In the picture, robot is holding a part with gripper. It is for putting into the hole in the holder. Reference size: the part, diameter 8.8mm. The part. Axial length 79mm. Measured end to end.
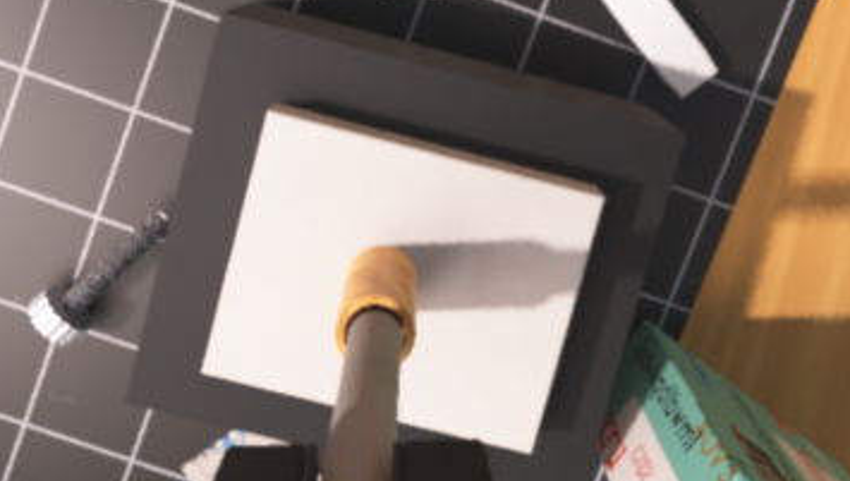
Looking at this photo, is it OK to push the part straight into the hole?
Yes. It's lined up and straight, so slide it straight in.
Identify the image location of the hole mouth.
[375, 335]
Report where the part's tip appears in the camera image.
[375, 337]
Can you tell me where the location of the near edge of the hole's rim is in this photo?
[378, 304]
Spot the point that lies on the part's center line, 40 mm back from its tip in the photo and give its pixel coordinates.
[361, 455]
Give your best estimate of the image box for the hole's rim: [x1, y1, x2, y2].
[343, 304, 406, 365]
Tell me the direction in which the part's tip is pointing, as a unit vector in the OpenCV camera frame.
[-0.02, -0.10, 0.99]
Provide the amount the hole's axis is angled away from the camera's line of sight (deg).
20.9°
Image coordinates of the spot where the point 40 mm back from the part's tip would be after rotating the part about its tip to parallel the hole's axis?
[361, 455]
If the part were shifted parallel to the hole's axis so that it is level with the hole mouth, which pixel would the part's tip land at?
[375, 334]
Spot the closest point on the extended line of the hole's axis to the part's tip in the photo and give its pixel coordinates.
[374, 337]
